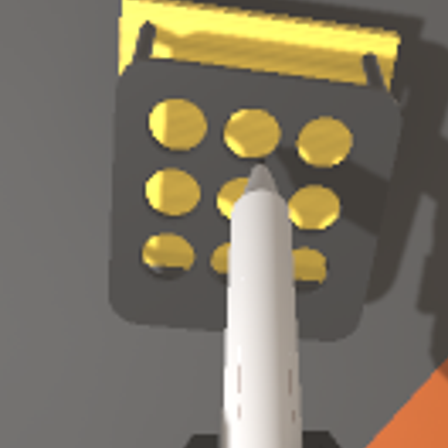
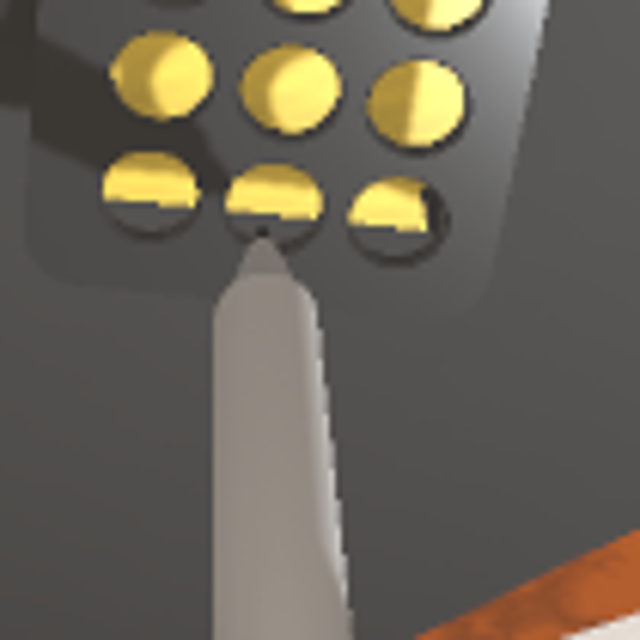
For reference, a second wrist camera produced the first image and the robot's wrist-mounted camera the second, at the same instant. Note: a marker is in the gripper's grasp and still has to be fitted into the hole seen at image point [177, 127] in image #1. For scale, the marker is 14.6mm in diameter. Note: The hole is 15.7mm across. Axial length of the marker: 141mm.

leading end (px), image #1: (260, 158)
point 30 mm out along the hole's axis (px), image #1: (172, 175)
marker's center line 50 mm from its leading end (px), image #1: (261, 256)
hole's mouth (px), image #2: (398, 222)
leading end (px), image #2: (261, 229)
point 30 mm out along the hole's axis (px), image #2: (411, 308)
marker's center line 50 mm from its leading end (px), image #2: (268, 380)
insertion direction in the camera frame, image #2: [-0.08, -0.59, 0.81]
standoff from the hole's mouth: 10.8 mm
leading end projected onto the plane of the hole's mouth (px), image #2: (261, 201)
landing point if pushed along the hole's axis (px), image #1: (260, 142)
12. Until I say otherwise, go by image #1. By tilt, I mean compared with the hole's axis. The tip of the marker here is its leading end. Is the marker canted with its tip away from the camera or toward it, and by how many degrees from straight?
Tip toward the camera, 2°
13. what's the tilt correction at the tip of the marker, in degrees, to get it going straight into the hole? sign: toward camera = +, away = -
-2°
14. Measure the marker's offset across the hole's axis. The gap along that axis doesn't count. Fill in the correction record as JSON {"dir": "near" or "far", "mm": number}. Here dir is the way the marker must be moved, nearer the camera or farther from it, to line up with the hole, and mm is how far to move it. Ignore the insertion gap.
{"dir": "near", "mm": 2.6}
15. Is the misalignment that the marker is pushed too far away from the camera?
Yes
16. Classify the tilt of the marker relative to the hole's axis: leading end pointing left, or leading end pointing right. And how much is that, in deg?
right, 1°
